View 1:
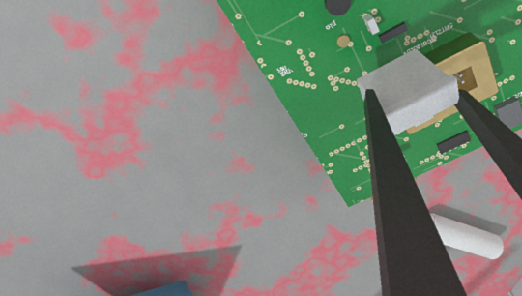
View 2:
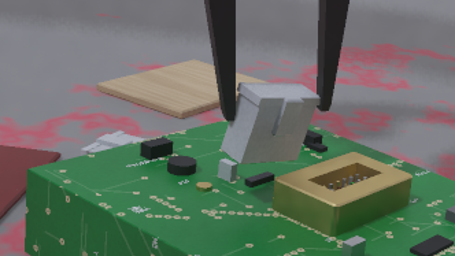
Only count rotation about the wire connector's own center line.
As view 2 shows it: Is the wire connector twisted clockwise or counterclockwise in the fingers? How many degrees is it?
counterclockwise, 22 degrees
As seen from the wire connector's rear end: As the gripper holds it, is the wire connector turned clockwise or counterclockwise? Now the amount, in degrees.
counterclockwise, 22 degrees
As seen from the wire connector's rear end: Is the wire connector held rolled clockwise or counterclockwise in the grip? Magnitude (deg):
counterclockwise, 22 degrees
